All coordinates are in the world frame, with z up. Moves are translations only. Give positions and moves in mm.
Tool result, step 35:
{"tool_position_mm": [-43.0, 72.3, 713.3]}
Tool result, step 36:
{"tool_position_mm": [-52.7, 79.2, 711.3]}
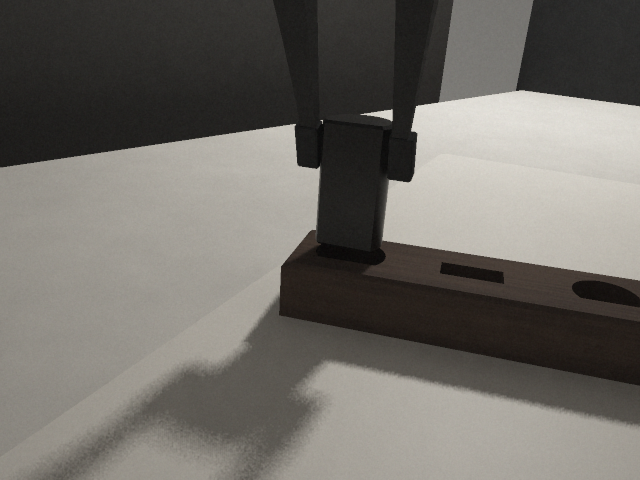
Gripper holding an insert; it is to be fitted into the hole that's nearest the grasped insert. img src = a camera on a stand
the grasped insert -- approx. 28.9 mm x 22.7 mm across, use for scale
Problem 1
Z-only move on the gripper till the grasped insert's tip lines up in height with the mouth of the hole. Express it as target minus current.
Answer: [0.0, 0.0, -4.3]
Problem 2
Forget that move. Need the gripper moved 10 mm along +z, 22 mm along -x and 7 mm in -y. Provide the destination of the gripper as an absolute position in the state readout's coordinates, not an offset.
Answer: [-74.7, 72.2, 721.3]
